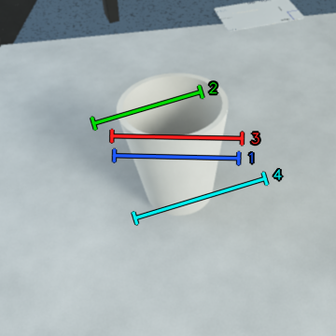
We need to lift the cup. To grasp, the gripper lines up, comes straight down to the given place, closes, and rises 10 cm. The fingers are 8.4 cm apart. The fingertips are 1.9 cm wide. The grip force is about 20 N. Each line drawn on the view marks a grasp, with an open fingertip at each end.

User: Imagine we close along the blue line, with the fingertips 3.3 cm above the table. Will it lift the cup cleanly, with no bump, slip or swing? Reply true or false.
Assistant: true
